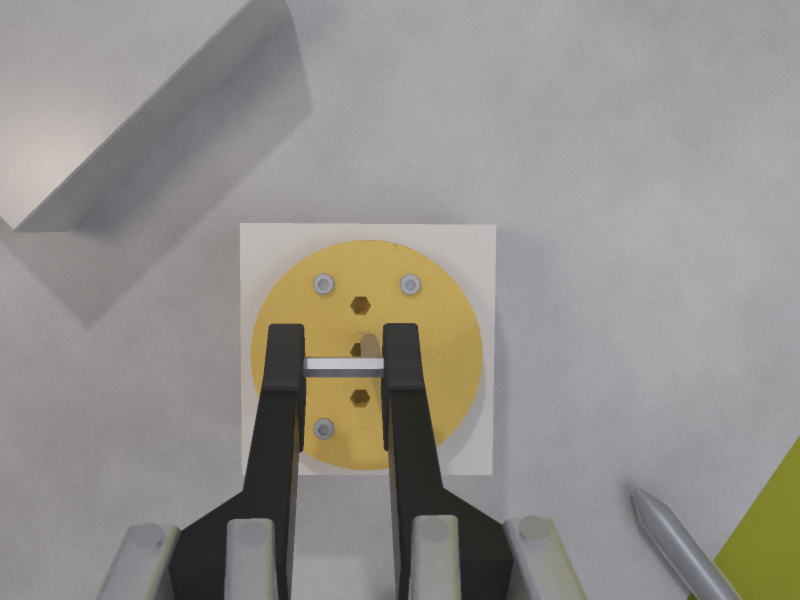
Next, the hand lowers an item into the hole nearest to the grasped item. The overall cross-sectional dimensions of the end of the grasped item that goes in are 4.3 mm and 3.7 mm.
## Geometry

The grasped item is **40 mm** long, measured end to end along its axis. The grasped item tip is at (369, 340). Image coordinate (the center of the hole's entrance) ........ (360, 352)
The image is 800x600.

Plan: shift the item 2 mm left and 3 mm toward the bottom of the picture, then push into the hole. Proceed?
Not yet. Tilt the item's rear end 2 degrees left, pivoting on its tip. Then make that move, and slide it straight in.
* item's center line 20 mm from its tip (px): (370, 353)
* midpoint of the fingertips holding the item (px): (343, 357)
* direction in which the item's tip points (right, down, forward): [-0.06, -0.08, 1.00]
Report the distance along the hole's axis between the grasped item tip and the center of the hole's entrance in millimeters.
Unclear from nearly end-on: probably 0 to 11 mm. A side view would settle it.
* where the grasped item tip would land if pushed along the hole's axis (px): (369, 340)
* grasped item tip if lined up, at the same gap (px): (360, 352)
